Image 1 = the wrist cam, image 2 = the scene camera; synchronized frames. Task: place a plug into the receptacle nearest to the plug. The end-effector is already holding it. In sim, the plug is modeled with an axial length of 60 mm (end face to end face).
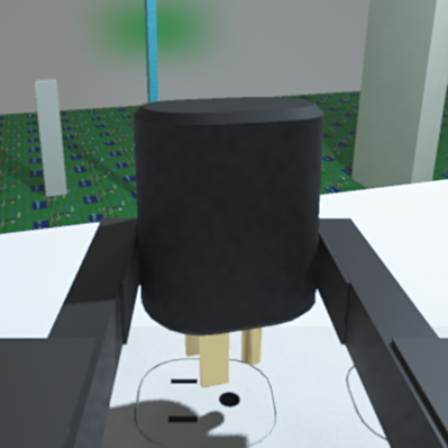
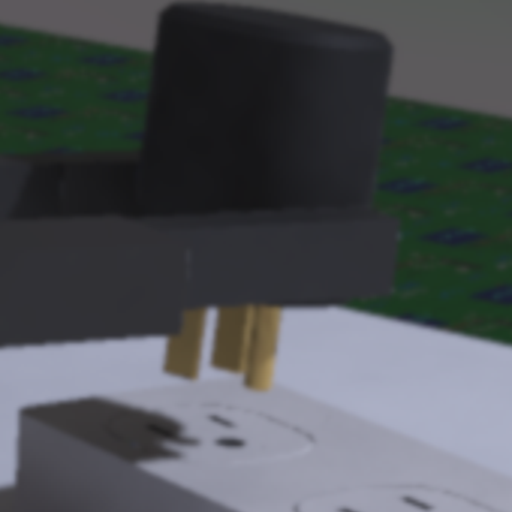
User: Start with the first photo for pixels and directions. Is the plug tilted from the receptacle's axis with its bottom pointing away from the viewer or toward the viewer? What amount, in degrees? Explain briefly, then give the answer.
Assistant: If it were straight, the plug would be seen about 52° from end-on
It's seen about 58° from end-on
Its rear end leans 58 - 52 = 6° away from the viewer, so its bottom points toward the viewer
Final answer: 6° toward

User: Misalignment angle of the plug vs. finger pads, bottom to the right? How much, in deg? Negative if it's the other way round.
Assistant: 1

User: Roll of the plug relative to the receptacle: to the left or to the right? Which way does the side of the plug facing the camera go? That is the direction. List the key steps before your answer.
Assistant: Across its bottom, its midline runs from x=193, y=371 to x=260, y=359
Matched to the receptacle, that would run from x=192, y=365 to x=262, y=364
So it's rolled about 16° to the right
Final answer: right

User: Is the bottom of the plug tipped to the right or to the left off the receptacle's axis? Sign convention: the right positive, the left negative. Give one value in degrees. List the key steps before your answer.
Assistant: Bottom at x=227, y=365
50 mm back along its center line: x=227, y=152
If it were straight, that would be at x=231, y=158
The difference has a component of 3.9 px to the left
At about 4.9 px/mm, that's 3.9 / 4.9 = 0.8 mm
Its rear end leans asin(0.8 / 50) = 1° that way, so its bottom points to the right
Final answer: 1

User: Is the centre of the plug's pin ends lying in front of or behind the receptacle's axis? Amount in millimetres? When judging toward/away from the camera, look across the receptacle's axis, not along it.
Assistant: 0.4 mm in front
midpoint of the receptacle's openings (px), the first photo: x=204, y=399
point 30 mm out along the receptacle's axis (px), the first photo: x=205, y=289
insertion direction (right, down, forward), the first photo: [0.00, 0.94, 0.35]
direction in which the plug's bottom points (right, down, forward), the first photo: [0.01, 0.97, 0.25]
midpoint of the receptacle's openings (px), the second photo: x=209, y=433
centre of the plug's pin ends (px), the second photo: x=228, y=381
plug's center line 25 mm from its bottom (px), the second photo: x=248, y=231
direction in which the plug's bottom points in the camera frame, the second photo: [-0.14, 0.98, 0.13]
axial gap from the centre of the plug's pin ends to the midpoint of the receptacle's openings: 10.4 mm
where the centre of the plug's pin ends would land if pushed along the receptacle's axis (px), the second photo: x=224, y=442
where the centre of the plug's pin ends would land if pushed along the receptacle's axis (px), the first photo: x=226, y=401

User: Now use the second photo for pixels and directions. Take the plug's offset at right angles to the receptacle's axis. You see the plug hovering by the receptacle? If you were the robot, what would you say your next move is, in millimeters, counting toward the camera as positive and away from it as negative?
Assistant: -4.5 mm
